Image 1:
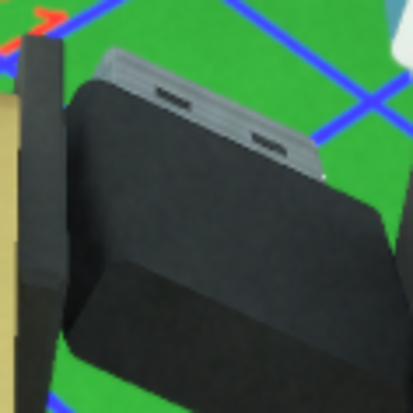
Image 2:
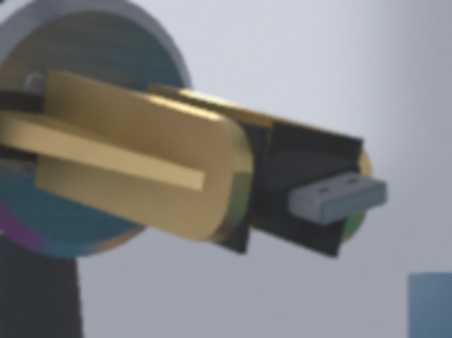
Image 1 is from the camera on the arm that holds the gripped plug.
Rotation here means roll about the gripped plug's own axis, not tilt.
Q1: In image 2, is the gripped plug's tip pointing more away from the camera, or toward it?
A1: Toward
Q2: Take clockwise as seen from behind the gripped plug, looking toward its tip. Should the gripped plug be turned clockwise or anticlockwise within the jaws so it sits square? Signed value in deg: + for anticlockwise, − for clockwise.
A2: 19
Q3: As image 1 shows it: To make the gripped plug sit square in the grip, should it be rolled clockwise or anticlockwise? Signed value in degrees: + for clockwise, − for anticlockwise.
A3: -19
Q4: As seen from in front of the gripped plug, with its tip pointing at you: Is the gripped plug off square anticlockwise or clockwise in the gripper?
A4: Anticlockwise
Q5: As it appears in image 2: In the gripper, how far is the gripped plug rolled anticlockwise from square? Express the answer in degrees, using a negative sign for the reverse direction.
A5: 19
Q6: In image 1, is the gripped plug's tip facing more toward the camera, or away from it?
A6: Away
